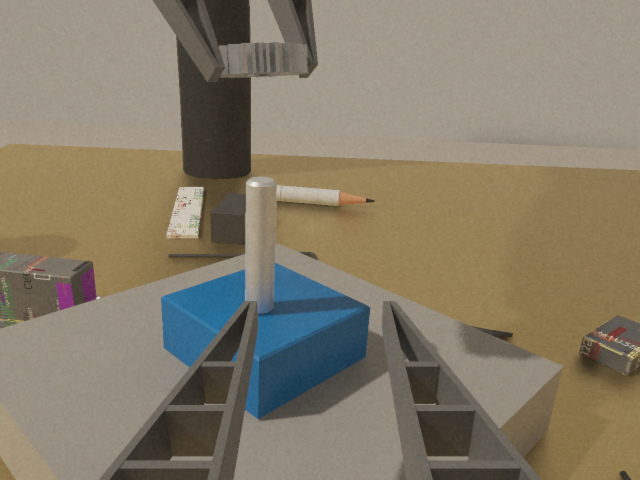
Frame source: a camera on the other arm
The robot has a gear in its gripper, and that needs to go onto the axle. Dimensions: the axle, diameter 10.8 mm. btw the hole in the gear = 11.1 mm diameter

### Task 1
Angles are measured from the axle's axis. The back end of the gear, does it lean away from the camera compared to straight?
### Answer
Yes
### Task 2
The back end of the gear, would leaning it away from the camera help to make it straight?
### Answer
No
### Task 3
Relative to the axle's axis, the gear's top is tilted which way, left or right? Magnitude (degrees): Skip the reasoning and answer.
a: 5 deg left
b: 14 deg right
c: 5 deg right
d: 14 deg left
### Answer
a
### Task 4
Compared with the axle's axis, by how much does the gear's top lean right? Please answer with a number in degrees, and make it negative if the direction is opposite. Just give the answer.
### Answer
-5
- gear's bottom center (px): [260, 75]
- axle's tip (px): [261, 179]
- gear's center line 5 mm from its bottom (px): [259, 58]
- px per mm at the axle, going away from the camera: 0.7
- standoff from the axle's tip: 35.3 mm
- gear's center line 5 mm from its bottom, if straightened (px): [260, 58]
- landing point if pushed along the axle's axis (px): [258, 180]
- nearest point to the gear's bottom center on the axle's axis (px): [263, 75]
